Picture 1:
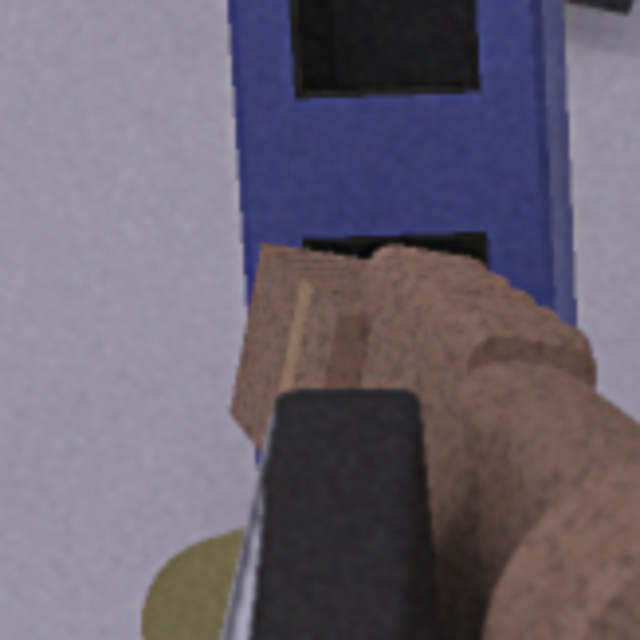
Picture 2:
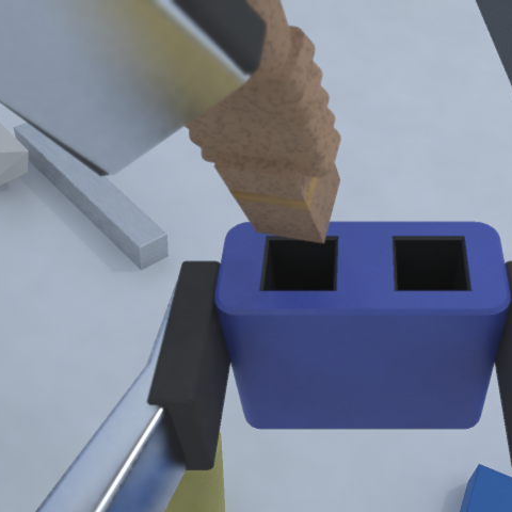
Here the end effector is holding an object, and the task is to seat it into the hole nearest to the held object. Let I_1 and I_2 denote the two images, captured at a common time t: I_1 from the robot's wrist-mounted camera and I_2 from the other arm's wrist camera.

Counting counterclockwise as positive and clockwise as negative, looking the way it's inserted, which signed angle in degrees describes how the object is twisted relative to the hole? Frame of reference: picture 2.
-14°
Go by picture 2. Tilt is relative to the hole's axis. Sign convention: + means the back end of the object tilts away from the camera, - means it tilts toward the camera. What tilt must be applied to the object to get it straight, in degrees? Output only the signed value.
+19
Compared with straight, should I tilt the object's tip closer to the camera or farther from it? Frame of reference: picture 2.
Closer to the camera.
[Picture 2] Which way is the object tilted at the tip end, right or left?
Right
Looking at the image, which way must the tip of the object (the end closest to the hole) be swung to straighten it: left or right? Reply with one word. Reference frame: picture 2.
left
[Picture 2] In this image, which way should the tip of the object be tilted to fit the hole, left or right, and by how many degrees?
Left, 10 degrees
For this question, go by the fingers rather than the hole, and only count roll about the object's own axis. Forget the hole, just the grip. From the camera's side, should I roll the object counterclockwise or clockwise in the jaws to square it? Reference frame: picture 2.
counterclockwise
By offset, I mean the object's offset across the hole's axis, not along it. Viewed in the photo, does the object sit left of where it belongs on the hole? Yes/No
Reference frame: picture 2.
No
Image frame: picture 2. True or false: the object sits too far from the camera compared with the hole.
True
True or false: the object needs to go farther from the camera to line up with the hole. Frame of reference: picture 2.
False
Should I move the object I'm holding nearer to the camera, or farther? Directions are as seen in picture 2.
I should move it nearer.
